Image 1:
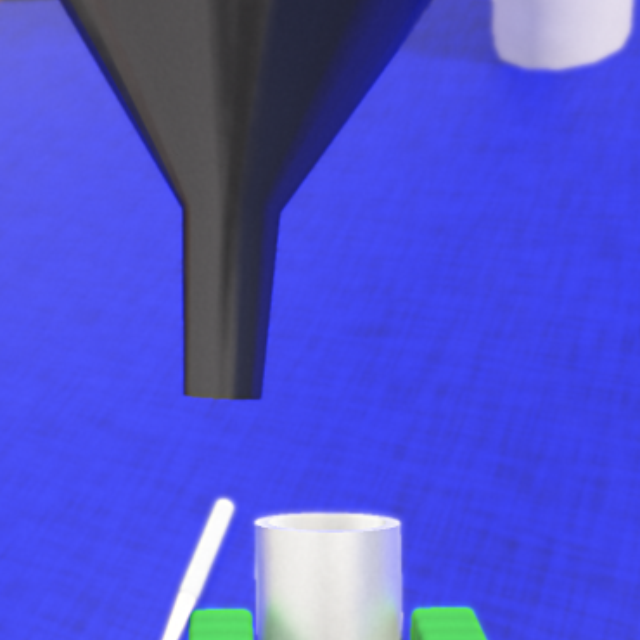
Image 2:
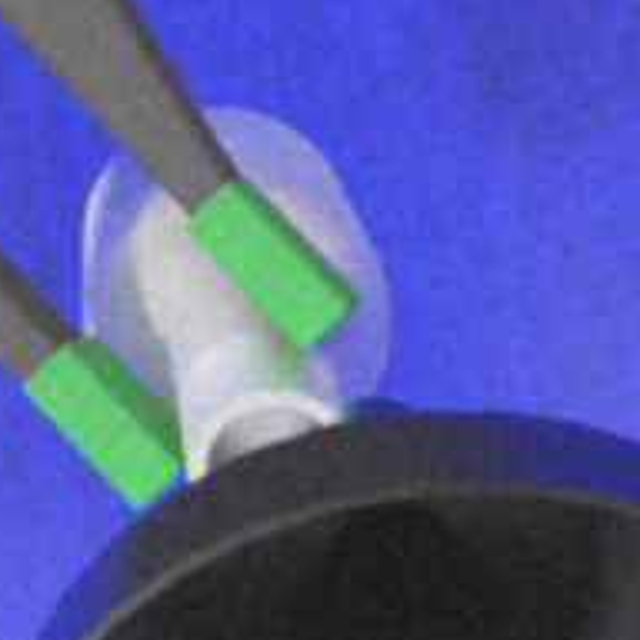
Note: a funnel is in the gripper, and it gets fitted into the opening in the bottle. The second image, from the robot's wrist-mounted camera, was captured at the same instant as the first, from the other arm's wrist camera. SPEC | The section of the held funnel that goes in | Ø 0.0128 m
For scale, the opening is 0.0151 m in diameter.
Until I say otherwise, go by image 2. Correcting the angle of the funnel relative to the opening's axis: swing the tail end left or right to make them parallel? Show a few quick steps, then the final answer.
Tip at (374, 442)
30 mm back along its center line: (400, 593)
If it were straight, that would be at (430, 592)
The difference has a component of 29.7 px left
At about 11.96 px/mm, that's 29.7 / 11.96 = 2.5 mm
Its tail end leans asin(2.5 / 30) = 5° that way, so its tip points right
=> Right
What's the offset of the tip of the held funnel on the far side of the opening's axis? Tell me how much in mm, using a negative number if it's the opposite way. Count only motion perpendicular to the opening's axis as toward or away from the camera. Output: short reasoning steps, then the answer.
Image 2: tip at (374, 442), opening at (272, 468)
Image 1: tip at (222, 397), opening at (326, 521)
Let g be the gap along the axis, d the offset away from image 2's camera, and s the offset to the right in image 2
s ≈ 11.0 mm
In image 2 it looks -0.1 mm out along the axis: 0.44 g + 0.9 d - 0.06 s = -0.1
In image 1 it looks 15.7 mm out along the axis: 0.99 g + 0.12 d + 0.05 s = 15.7
Solving: g = 16.2 mm, d = -7.3 mm
=> -7.3
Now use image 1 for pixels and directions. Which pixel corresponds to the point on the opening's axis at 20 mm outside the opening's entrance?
(323, 366)
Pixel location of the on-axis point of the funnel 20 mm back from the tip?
(229, 241)
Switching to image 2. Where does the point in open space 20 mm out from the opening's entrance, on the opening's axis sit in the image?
(292, 554)
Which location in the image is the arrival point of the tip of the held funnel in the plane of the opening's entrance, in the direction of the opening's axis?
(350, 380)
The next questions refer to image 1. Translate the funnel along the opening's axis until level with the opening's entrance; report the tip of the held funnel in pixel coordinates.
(224, 524)
